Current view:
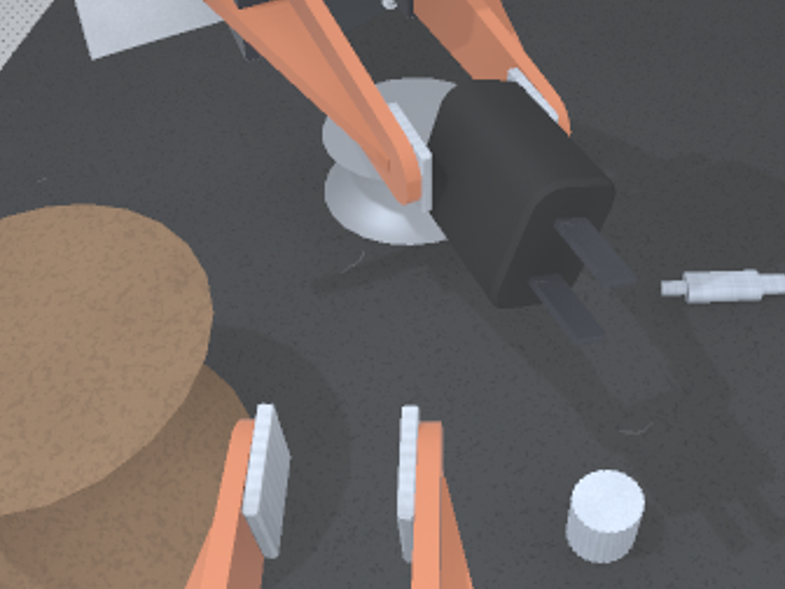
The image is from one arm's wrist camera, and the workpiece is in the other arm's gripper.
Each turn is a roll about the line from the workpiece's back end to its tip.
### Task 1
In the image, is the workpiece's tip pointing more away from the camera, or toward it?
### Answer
toward
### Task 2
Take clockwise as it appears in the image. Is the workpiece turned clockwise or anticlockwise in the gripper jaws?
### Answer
clockwise
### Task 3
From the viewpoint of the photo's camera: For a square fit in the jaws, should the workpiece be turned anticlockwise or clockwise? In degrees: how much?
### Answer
anticlockwise, 19°
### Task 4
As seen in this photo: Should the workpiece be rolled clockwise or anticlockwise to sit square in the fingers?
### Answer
anticlockwise
